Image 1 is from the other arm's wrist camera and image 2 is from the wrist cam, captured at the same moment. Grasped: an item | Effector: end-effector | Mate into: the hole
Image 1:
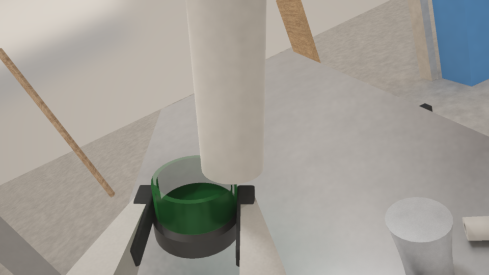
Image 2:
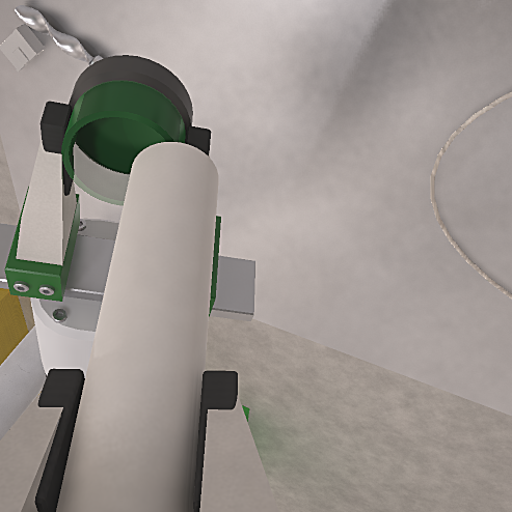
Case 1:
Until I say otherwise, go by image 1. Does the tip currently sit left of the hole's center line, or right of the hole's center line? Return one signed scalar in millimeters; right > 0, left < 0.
14
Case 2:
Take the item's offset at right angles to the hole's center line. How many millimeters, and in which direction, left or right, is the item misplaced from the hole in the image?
14 mm, right
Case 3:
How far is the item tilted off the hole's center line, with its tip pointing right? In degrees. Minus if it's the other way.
1.1
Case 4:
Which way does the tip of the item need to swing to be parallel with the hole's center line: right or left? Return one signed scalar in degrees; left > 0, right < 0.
1.1
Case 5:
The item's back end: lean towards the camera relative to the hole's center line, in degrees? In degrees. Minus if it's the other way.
0.1
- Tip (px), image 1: (232, 166)
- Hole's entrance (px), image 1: (194, 176)
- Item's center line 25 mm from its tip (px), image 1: (230, 98)
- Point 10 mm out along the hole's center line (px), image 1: (192, 151)
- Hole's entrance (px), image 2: (122, 162)
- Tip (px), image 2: (175, 177)
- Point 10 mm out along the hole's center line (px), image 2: (116, 188)
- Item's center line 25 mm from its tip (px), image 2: (164, 250)
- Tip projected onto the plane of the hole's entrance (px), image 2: (176, 168)
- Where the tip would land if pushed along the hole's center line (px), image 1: (232, 175)
